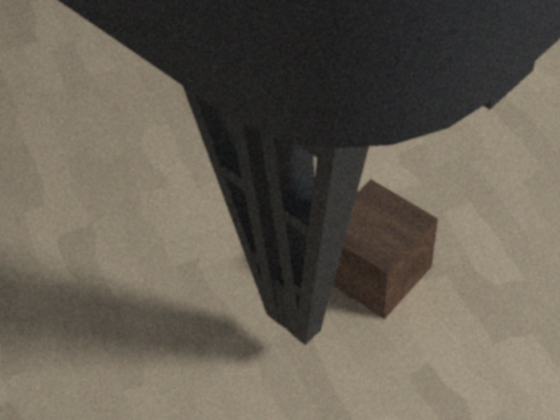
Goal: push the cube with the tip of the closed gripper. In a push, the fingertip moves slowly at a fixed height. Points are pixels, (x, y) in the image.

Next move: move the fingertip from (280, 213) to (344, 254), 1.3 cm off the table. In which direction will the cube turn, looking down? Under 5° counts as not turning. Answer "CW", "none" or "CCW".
CCW
